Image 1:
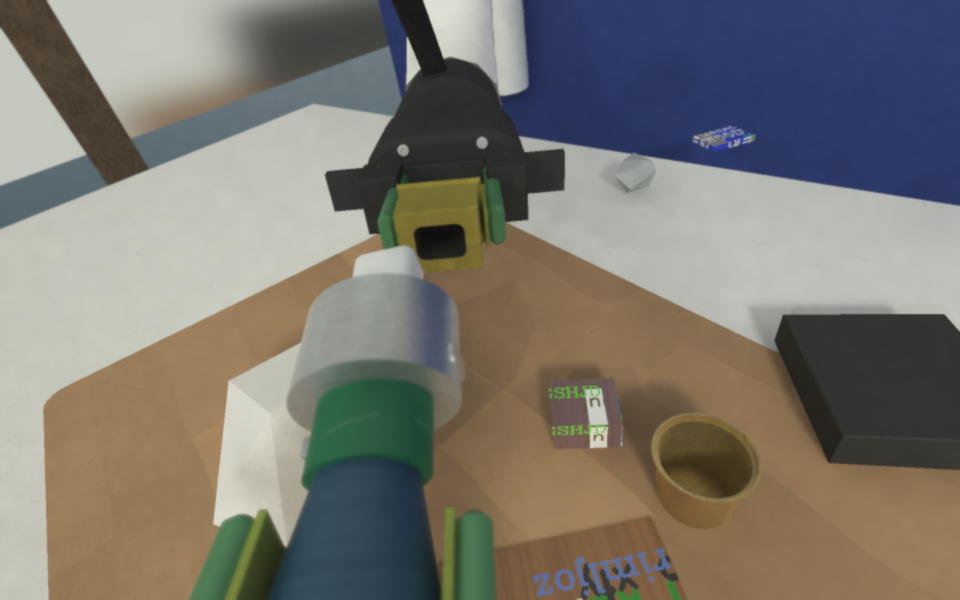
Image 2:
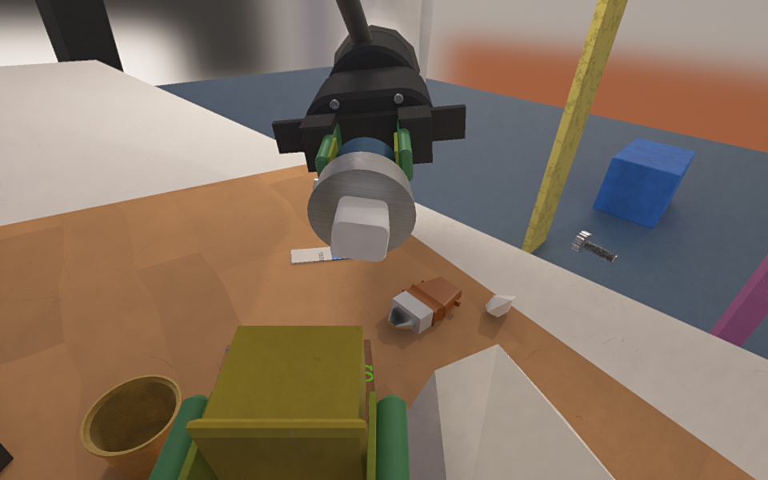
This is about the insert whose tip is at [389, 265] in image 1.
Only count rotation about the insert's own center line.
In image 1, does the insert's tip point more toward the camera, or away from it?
away
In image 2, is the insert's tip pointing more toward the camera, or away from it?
toward
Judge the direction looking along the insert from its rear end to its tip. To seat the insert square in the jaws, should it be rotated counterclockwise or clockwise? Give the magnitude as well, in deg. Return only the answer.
clockwise, 13°
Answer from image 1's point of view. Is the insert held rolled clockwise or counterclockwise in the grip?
counterclockwise
